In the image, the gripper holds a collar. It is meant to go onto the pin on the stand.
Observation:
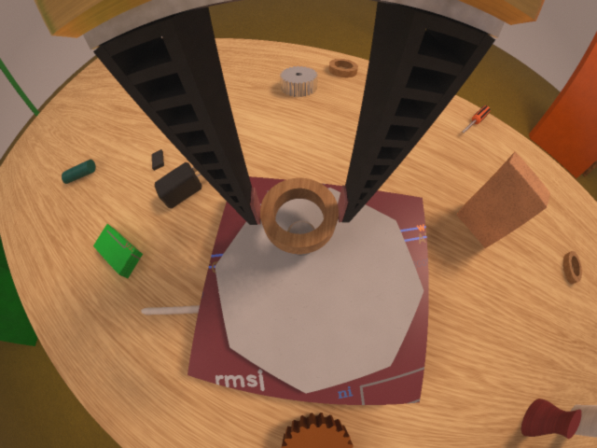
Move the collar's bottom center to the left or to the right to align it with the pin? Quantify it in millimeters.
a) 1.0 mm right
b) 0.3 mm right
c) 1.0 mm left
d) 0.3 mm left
a
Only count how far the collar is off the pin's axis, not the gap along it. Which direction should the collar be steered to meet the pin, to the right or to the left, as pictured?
It should be steered to the right.
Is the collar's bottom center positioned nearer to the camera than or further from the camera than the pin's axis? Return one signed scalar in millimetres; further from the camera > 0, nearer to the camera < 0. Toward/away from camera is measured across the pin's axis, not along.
+8.5
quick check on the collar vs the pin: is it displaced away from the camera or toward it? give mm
away from the camera, 8.5 mm
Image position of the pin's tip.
(301, 232)
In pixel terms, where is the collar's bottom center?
(299, 219)
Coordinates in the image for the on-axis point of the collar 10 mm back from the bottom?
(299, 211)
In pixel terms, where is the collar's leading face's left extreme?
(263, 220)
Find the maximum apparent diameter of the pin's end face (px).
24
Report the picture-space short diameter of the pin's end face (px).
22
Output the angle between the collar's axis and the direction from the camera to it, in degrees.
26
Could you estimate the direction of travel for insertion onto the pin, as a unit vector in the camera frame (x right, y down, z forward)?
[0.03, 0.41, 0.91]
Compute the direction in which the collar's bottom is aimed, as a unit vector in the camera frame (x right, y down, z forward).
[0.02, 0.41, 0.91]
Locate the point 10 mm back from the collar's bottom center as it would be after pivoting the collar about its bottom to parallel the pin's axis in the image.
(299, 211)
